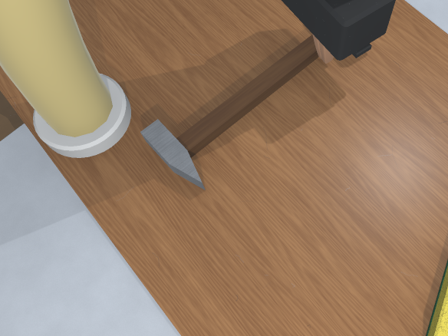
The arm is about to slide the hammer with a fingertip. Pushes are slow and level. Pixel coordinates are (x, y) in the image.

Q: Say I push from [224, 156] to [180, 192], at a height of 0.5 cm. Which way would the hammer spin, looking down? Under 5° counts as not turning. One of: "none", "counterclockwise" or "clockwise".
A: clockwise
